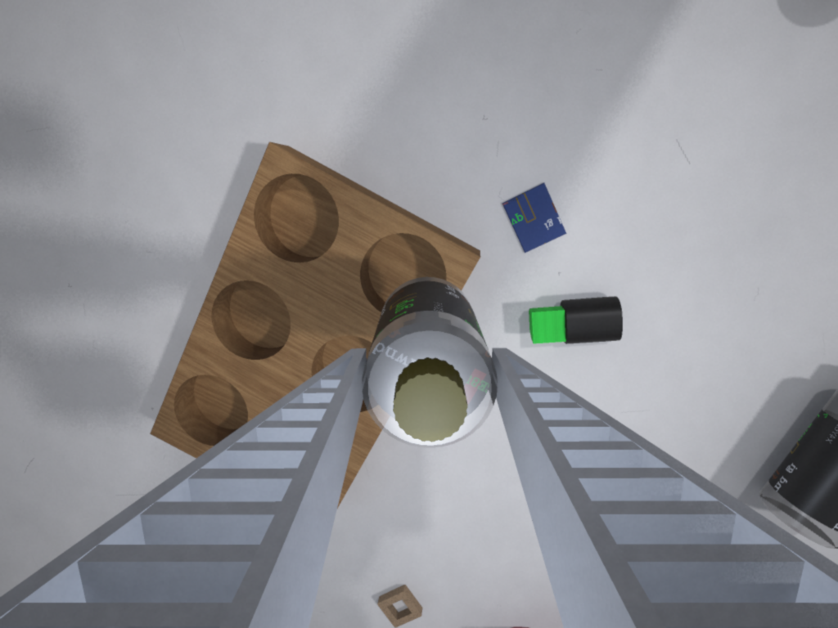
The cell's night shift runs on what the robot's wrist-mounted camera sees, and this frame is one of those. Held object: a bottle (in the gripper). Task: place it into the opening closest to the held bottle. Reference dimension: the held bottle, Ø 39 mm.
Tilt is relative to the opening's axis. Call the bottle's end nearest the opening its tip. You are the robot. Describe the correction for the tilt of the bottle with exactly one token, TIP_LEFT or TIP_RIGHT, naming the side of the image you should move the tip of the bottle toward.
TIP_RIGHT
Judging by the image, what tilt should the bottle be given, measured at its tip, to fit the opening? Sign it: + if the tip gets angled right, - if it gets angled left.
6°
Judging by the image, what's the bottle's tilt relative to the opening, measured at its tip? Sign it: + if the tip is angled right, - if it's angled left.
-6°
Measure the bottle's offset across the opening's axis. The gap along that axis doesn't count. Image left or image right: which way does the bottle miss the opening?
Image right
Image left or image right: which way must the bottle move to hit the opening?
Image left
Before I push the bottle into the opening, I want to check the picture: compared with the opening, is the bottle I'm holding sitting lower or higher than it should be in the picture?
lower
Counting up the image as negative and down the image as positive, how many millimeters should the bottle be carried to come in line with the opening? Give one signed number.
-12.2 mm
